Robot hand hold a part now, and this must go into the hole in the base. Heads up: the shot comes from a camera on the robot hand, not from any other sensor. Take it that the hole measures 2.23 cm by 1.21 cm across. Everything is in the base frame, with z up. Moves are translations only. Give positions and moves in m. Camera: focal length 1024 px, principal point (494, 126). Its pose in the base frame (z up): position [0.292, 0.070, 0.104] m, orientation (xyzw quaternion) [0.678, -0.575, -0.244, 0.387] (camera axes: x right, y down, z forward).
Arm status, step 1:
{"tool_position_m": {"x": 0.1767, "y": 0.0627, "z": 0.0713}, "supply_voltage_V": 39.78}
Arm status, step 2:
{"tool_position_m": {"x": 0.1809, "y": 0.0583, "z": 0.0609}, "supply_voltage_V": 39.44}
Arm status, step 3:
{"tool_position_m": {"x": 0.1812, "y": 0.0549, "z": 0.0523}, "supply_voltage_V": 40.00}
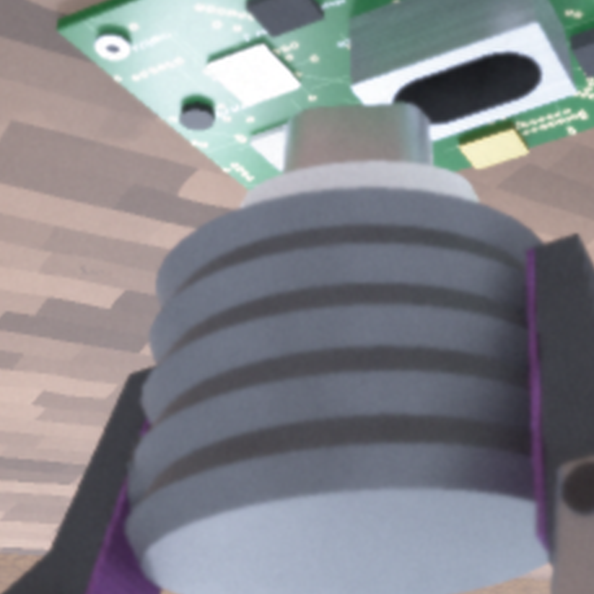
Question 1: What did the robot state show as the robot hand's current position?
{"x": 0.1812, "y": 0.0549, "z": 0.0523}
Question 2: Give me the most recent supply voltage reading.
40.00 V
